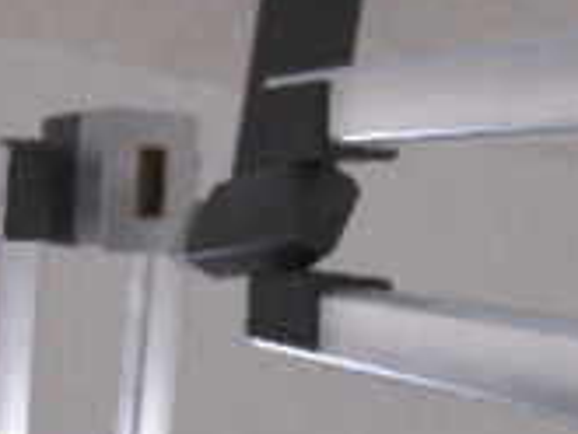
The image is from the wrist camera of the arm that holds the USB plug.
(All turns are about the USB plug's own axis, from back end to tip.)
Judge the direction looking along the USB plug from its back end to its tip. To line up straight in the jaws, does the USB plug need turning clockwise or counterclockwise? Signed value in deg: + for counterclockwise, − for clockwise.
27
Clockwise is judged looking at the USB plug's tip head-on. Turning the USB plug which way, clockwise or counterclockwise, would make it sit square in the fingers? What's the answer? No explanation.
clockwise
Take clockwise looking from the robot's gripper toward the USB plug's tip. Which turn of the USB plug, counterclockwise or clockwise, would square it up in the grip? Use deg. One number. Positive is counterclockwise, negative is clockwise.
27
